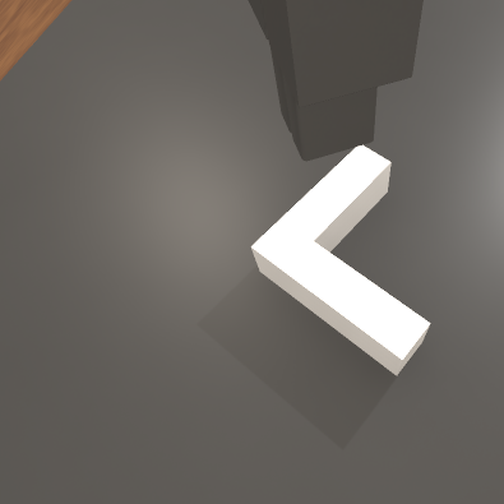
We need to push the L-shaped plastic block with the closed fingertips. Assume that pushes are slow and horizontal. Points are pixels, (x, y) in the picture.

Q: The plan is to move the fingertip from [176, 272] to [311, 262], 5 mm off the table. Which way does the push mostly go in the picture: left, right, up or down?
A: right

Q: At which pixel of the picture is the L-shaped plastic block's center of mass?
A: [337, 254]

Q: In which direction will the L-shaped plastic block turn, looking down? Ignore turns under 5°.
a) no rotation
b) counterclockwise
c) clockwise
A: a
